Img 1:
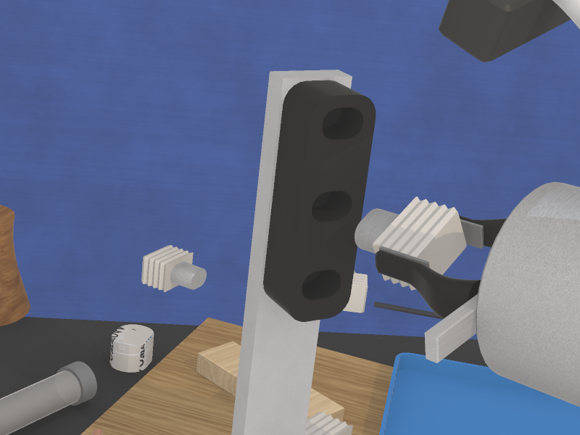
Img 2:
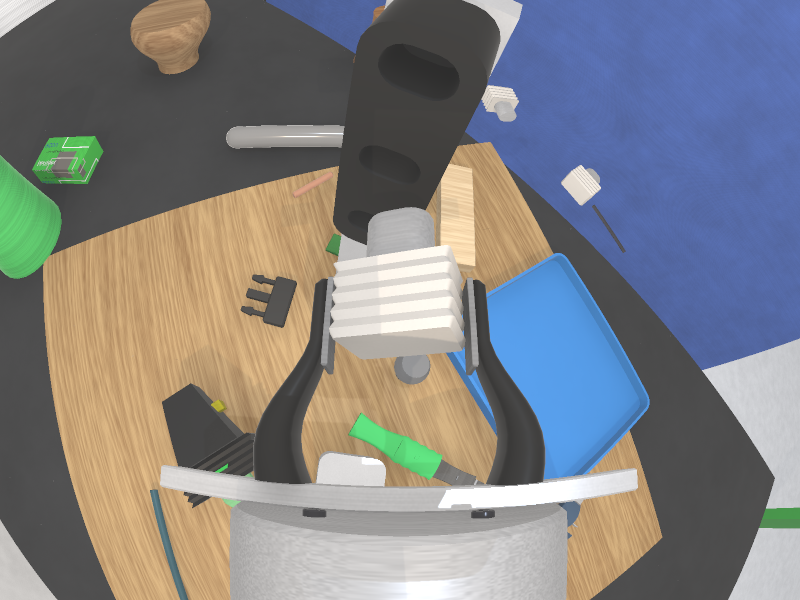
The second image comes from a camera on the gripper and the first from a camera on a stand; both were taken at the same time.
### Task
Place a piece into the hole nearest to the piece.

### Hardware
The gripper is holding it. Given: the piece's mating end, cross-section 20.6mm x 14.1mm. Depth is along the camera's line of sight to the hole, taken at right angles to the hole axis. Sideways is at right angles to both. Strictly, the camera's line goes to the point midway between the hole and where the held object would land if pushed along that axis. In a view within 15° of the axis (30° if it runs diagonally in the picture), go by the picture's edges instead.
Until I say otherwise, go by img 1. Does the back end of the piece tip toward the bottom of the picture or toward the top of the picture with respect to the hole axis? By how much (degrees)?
13 degrees up
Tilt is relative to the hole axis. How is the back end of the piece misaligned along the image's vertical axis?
Tilted up
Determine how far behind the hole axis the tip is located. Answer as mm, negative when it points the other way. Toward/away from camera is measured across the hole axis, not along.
+11
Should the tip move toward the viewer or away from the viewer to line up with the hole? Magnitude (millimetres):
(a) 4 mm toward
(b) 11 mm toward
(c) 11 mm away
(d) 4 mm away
b
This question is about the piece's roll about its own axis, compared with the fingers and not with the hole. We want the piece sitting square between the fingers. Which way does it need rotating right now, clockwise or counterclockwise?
It needs rotating clockwise, by 17°.
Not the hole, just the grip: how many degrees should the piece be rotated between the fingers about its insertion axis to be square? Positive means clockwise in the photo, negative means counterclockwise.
17°
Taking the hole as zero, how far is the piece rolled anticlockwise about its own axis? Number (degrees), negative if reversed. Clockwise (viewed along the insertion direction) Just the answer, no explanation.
+30
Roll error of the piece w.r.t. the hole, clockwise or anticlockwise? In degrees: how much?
30 degrees anticlockwise
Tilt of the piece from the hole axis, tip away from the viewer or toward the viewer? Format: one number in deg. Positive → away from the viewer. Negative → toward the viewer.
-12
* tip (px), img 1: (368, 228)
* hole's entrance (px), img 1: (332, 206)
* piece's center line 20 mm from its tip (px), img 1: (404, 239)
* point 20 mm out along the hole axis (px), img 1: (356, 222)
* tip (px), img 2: (400, 222)
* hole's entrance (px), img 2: (389, 165)
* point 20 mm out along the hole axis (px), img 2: (367, 212)
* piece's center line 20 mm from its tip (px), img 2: (400, 279)
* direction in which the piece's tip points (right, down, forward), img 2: [0.01, -0.91, 0.41]
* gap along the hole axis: 15 mm
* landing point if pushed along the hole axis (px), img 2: (415, 186)
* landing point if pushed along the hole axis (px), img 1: (349, 215)
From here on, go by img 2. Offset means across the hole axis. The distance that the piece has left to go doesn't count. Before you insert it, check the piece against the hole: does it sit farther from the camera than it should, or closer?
Farther
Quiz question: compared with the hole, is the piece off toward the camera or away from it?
Away from it
